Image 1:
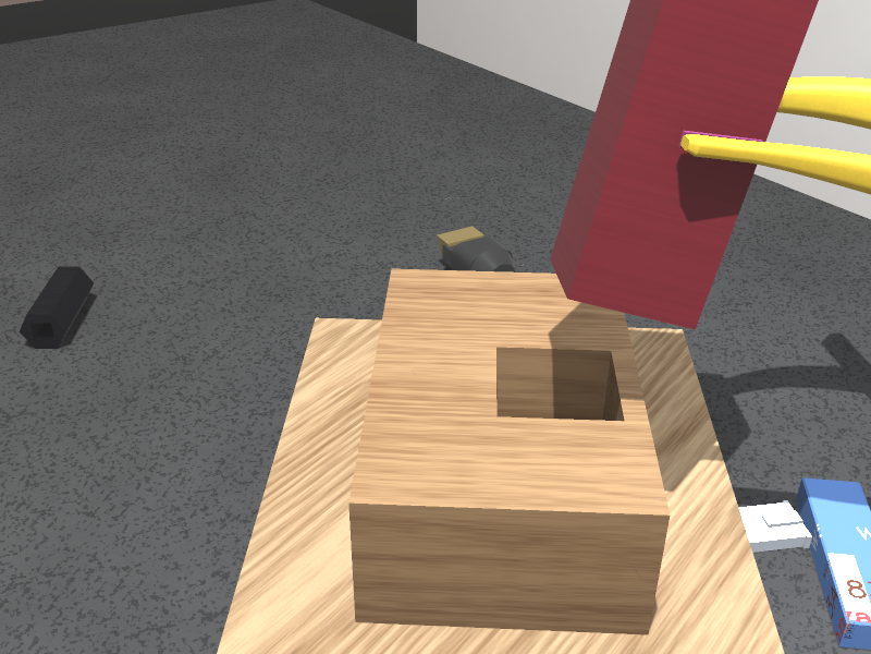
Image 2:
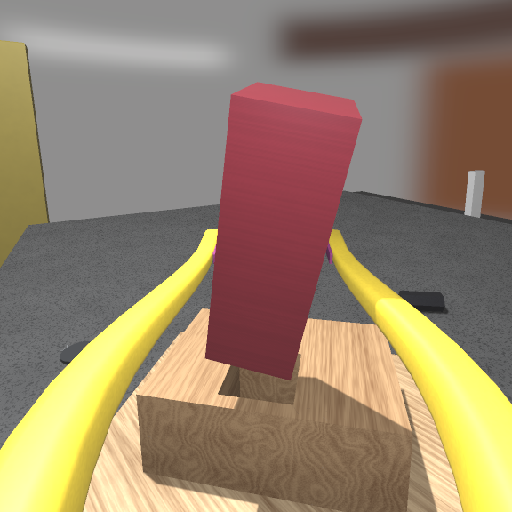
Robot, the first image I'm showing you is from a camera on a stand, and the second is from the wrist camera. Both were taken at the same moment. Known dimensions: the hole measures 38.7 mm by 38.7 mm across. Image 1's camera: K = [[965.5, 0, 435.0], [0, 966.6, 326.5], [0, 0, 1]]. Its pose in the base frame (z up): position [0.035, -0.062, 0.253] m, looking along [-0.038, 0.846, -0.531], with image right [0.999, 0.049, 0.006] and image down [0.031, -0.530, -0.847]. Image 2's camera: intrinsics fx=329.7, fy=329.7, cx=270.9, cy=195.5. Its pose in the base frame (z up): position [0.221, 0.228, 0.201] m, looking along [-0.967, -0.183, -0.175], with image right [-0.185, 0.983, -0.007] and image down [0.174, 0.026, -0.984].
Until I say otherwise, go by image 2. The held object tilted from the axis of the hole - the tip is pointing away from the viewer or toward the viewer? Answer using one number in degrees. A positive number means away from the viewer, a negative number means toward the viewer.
16
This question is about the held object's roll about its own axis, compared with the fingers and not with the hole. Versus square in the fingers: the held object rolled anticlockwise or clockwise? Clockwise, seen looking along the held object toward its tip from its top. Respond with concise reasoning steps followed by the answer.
Across its tip, its midline runs from (218, 325) to (294, 344)
Square in the fingers, that would run from (216, 330) to (295, 339)
So it's rolled about 9° clockwise
Final answer: Clockwise
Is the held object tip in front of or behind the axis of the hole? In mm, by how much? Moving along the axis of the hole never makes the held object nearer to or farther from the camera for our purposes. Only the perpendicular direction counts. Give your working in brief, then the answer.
Image 2: tip at (256, 334), hole at (262, 372)
Image 1: tip at (618, 292), hole at (556, 382)
Let g be the gap along the axis, d the offset away from image 2's camera, and s the offset to the right in image 2
s ≈ -3.1 mm
In image 2 it looks 16.2 mm out along the axis: 0.79 g + 0.62 d + 0.01 s = 16.2
In image 1 it looks 16.1 mm across the axis (right is positive): -0.94 d - 0.33 s = 16.1
Solving: g = 33.1 mm, d = -16.0 mm
Final answer: 16.0 mm in front
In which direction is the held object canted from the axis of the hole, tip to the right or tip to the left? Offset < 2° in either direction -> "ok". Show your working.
Tip at (256, 334)
50 mm back along its center line: (272, 250)
If it were straight, that would be at (254, 235)
The difference has a component of 16.8 px to the right
At about 2.27 px/mm, that's 16.8 / 2.27 = 7.4 mm
Its top leans asin(7.4 / 50) = 9° that way, so its tip points to the left
Final answer: Left
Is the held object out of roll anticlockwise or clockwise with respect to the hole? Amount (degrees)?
2° anticlockwise
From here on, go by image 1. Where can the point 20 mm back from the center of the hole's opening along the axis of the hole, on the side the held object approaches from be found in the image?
(561, 329)
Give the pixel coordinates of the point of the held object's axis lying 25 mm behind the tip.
(645, 214)
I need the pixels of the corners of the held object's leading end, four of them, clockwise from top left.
(549, 259), (663, 287), (695, 329), (567, 299)
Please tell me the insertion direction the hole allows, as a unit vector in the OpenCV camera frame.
[-0.01, 0.85, 0.53]
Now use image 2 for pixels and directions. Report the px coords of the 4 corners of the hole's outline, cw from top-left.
(238, 347), (301, 354), (293, 405), (217, 394)
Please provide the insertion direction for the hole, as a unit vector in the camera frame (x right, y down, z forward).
[0.01, 0.98, 0.18]
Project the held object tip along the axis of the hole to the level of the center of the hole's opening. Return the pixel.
(257, 394)
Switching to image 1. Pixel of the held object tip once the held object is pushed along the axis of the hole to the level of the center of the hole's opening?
(607, 382)
